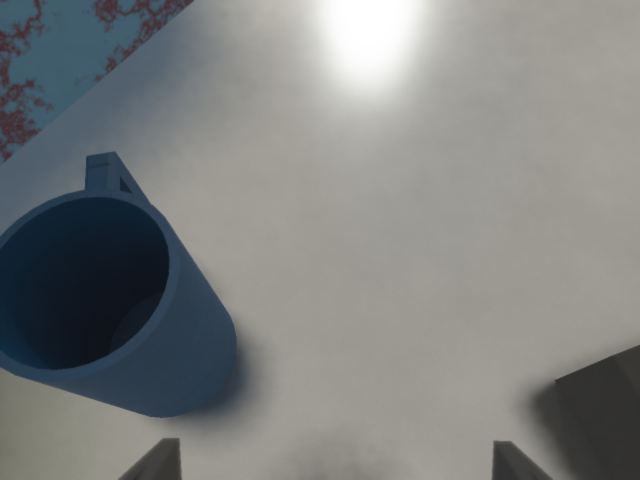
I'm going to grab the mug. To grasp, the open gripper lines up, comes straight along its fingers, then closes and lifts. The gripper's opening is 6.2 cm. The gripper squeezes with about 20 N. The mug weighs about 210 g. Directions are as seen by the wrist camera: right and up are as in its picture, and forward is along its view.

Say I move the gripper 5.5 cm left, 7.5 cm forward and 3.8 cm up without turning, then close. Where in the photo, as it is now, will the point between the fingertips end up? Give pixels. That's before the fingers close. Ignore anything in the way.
(174, 256)

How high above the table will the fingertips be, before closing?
9.2 cm

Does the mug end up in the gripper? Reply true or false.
true

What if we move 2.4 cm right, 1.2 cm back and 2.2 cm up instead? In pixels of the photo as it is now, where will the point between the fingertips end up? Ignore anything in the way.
(473, 369)

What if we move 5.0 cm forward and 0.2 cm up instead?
(329, 379)

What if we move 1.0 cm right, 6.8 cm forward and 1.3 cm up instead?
(357, 331)
